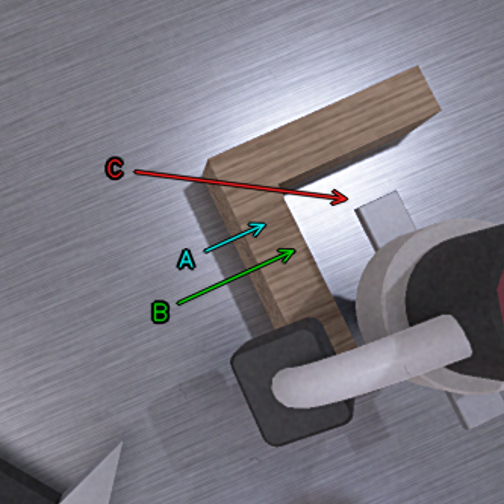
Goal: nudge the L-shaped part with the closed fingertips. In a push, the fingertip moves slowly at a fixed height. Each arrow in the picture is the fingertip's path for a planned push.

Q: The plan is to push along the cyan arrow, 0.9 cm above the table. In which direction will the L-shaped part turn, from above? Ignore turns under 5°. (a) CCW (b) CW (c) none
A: c
